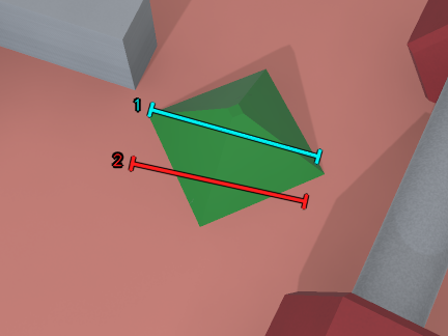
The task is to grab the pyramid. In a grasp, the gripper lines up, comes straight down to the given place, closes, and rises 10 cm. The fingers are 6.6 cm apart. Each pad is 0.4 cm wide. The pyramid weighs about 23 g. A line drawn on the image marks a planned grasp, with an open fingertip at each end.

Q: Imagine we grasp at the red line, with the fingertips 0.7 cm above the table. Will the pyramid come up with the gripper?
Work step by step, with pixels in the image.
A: Open fingertips: (132, 163) and (305, 201)
Way in: clear.
The fingers overlap it by 0.7 cm from their tips.
They meet a corner or a slope.
That's too steep for friction to hold.
Answer: No.
